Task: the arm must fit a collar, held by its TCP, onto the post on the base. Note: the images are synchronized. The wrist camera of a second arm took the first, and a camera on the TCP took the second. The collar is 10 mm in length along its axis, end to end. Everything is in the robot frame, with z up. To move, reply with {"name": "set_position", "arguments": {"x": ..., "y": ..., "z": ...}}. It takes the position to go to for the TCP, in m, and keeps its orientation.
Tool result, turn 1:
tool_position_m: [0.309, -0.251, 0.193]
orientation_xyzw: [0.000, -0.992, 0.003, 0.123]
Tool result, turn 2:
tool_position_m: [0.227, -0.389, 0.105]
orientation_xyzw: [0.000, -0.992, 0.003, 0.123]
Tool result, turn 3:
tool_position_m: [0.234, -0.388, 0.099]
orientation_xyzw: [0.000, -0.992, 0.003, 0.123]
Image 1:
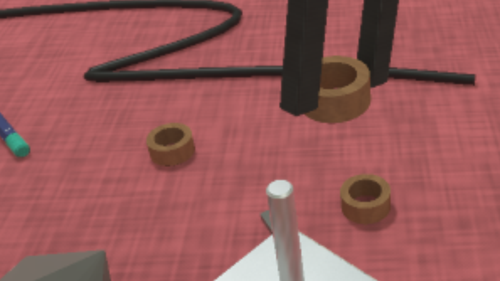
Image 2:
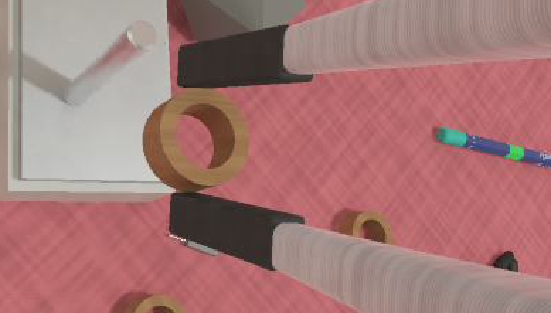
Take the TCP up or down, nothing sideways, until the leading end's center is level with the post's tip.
{"name": "set_position", "arguments": {"x": 0.234, "y": -0.388, "z": 0.089}}
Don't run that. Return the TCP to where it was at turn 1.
{"name": "set_position", "arguments": {"x": 0.309, "y": -0.251, "z": 0.193}}
